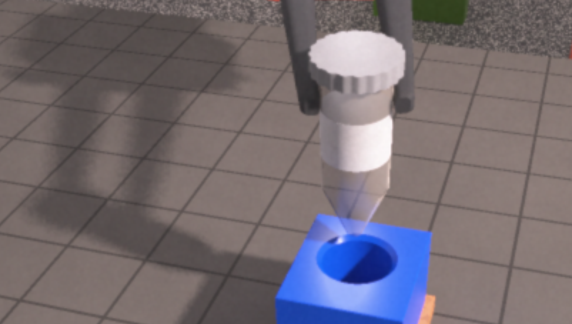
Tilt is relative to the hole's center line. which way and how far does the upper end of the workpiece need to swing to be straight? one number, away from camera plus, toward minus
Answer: +3.2°
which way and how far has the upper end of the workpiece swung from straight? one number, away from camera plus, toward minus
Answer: -3.2°
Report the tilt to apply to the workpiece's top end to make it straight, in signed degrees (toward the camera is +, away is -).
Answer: -3.2°
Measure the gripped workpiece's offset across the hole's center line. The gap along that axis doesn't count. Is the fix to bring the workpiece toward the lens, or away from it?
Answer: Toward the lens, 6.6 mm.
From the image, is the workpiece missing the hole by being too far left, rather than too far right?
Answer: Yes
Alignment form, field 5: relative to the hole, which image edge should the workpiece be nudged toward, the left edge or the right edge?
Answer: Right edge
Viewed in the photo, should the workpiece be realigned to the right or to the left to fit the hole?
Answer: Right
